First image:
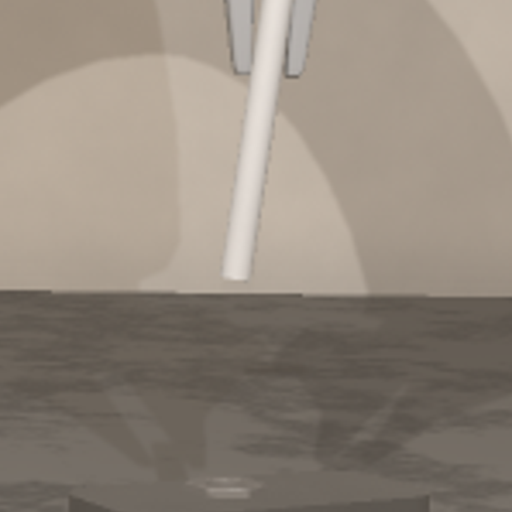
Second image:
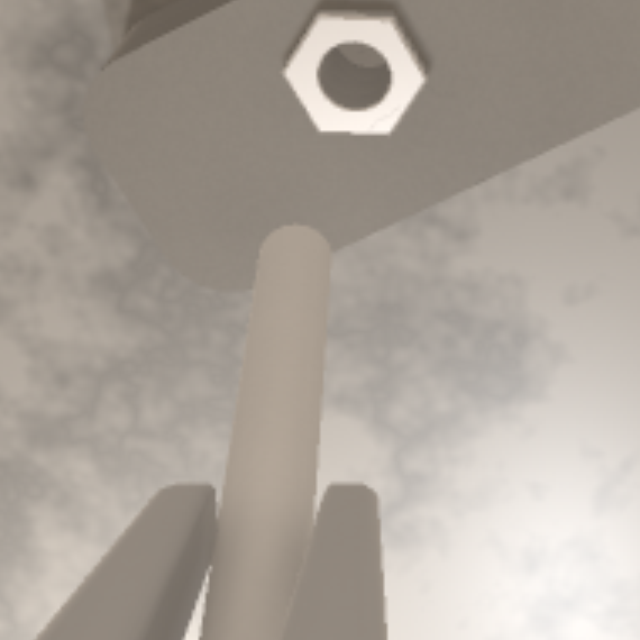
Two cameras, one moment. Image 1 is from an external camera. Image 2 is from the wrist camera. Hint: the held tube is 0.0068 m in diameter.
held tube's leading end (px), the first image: [235, 278]
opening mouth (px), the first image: [225, 482]
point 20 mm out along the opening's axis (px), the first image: [230, 389]
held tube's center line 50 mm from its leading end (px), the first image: [270, 47]
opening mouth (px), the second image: [354, 76]
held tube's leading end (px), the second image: [295, 256]
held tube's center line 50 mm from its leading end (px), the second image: [256, 608]
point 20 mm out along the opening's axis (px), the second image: [331, 144]
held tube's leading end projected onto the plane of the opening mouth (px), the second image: [353, 85]
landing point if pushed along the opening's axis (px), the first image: [225, 483]
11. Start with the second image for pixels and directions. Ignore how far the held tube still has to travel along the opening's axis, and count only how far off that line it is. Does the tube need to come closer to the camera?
Yes.
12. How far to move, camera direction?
1 mm toward the camera.
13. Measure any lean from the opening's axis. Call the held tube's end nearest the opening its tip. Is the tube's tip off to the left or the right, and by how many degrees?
The left, 6°
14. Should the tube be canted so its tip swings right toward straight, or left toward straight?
Right
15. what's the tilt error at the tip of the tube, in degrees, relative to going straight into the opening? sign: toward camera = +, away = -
-2°
